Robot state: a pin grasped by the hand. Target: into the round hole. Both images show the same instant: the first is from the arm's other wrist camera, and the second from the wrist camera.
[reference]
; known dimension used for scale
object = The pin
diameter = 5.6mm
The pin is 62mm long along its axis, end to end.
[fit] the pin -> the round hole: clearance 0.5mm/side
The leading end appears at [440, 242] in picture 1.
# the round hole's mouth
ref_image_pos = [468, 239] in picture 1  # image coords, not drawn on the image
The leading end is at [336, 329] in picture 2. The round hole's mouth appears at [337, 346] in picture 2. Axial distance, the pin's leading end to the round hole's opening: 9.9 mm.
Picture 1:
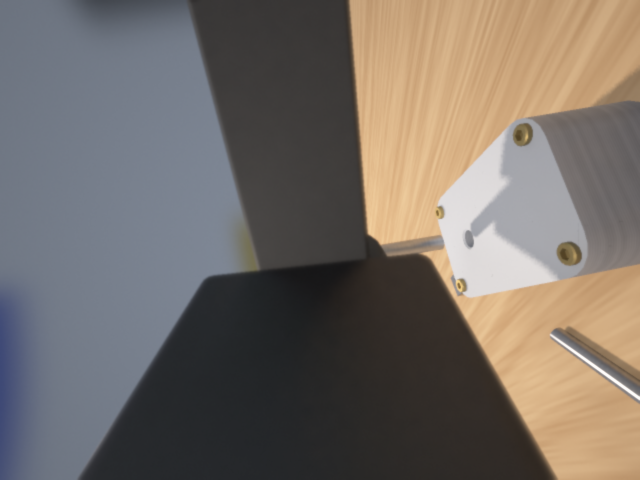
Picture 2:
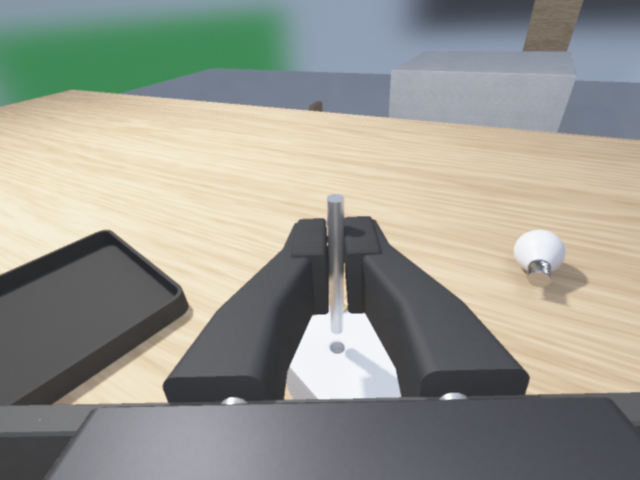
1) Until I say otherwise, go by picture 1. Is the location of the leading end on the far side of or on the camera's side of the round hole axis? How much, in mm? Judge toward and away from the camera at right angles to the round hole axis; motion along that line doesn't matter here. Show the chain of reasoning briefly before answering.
Picture 1: leading end at [440, 242], round hole at [468, 239]
Picture 2: leading end at [336, 329], round hole at [337, 346]
Let g be the gap along the axis, d the offset away from picture 1's camera, and s the offset downward in picture 1
s ≈ -0.8 mm
In picture 1 it looks 9.3 mm out along the axis: 0.89 g + 0.46 d = 9.3
In picture 2 it looks 0.1 mm across the axis (right is positive): -0.49 d - 0.87 s = 0.1
Solving: g = 9.8 mm, d = 1.2 mm
Answer: 1.2 mm to the far side

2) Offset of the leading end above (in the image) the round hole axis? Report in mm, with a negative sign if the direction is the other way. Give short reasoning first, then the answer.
Leading end at [440, 242], round hole at [468, 239]
Gap along the axis ≈ 9.9 mm
Pushed straight in, it lands at [466, 237]
Its miss has a component of 2.1 px up in the image
Scale that way ≈ 2.67 px/mm
Offset = 2.1 / 2.67 = 0.8 mm
Answer: 0.8
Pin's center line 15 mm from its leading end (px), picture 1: [402, 248]
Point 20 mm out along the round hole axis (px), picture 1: [416, 248]
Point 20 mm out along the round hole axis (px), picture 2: [336, 315]
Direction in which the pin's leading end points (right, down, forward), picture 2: [0.04, 0.81, 0.58]
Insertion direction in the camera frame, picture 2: [0.06, 0.81, 0.58]
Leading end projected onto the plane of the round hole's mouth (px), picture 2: [337, 343]

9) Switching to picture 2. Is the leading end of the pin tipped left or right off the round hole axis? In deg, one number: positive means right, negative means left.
-1
